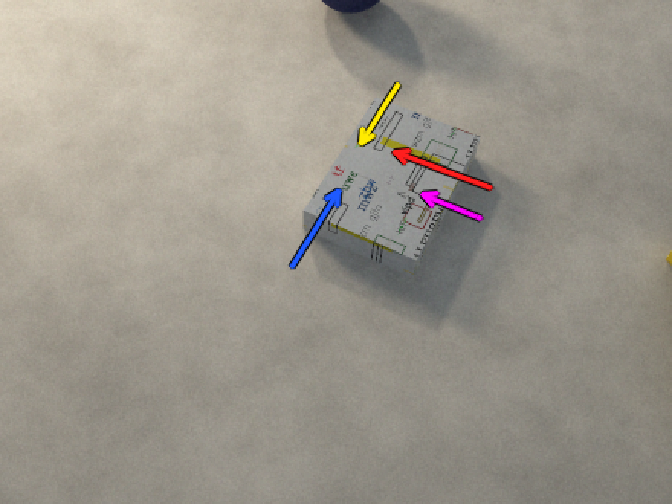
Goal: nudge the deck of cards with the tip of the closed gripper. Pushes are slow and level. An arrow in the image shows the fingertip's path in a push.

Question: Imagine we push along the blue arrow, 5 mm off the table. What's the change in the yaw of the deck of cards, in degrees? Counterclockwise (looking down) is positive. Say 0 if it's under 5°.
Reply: -17
